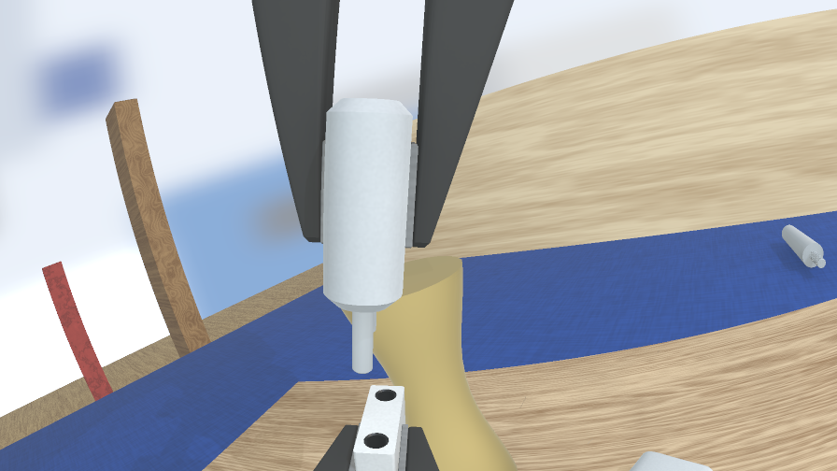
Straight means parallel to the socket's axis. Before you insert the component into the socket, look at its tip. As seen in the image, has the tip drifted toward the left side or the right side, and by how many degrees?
The left side, 4 degrees

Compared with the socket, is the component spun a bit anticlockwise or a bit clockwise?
anticlockwise

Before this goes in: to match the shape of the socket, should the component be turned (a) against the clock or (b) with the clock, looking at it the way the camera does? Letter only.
b

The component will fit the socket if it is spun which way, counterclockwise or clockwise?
clockwise

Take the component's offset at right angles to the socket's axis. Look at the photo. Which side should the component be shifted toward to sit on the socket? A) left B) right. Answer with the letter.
B

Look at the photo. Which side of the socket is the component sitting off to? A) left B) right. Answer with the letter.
A

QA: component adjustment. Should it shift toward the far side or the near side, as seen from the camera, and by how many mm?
Near side, 3 mm
